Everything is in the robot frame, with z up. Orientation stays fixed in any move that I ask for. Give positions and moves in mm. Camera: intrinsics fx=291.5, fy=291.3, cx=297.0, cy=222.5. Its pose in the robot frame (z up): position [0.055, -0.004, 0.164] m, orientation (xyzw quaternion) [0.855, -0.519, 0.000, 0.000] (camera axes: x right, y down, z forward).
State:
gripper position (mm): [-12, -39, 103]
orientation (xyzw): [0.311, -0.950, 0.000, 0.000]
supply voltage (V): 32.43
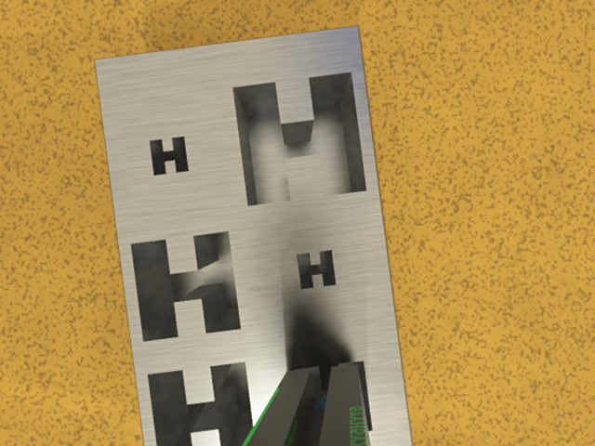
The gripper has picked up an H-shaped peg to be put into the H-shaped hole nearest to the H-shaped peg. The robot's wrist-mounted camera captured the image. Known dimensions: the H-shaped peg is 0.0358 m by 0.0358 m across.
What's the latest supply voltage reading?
32.43 V
